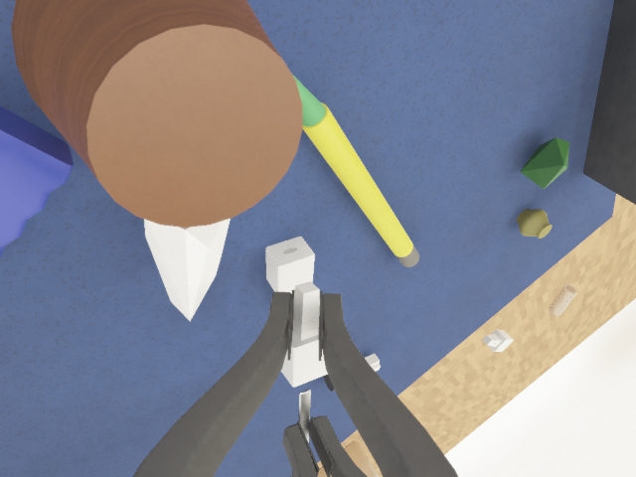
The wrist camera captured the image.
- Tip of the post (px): (305, 390)
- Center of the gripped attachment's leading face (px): (304, 369)
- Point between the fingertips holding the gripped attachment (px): (306, 303)
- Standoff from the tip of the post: 29.5 mm
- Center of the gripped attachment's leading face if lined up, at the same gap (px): (306, 341)
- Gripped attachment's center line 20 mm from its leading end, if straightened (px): (305, 330)
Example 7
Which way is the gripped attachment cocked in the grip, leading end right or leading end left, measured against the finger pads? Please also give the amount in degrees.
0.0 degrees
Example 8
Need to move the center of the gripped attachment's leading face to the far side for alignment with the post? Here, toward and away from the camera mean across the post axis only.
Yes
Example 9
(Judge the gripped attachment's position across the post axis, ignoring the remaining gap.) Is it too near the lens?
Yes
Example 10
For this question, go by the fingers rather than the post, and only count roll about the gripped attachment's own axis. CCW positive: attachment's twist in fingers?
+31.1°
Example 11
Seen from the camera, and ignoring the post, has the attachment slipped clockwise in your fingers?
No
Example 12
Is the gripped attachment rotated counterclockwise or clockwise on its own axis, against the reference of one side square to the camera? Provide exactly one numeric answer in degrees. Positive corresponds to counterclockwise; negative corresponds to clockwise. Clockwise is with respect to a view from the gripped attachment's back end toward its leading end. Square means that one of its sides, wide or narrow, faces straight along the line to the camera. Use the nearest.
+30.8
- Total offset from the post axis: 17.9 mm
